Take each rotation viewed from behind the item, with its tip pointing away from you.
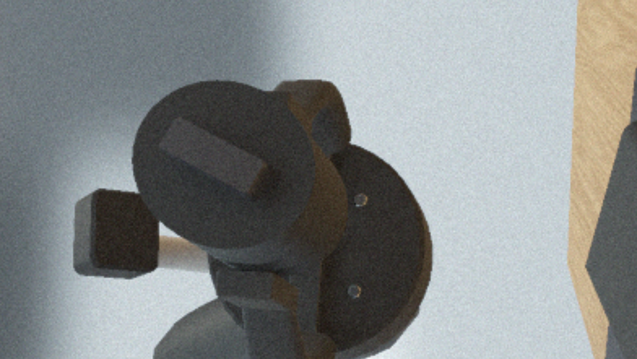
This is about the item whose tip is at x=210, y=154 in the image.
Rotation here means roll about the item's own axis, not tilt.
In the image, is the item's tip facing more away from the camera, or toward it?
Toward
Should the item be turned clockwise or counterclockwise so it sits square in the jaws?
Clockwise
